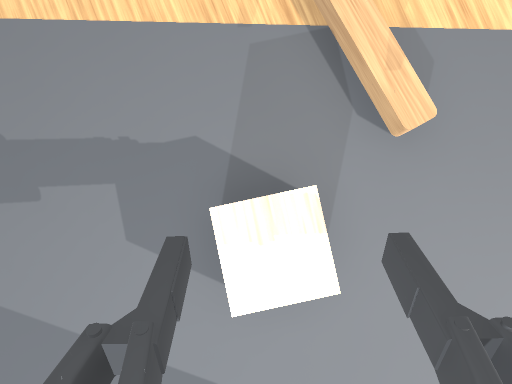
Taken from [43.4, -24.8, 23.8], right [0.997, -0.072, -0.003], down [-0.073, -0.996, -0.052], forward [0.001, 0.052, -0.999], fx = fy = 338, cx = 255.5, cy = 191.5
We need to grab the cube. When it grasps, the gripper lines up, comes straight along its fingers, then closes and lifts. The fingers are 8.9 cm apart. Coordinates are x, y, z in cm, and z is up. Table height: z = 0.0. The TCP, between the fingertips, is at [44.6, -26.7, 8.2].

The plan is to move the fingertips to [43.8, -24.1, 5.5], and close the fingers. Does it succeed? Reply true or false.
true

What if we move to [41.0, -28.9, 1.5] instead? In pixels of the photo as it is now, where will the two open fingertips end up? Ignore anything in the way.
[156, 275] and [293, 273]

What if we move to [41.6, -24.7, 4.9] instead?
[145, 211] and [304, 209]

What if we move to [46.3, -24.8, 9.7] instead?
[220, 207] and [435, 203]

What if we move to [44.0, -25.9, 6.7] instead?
[182, 232] and [359, 229]

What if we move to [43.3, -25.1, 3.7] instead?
[180, 215] and [330, 213]

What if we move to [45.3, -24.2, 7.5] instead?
[202, 195] and [388, 192]

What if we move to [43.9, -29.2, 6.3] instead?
[186, 296] and [360, 293]
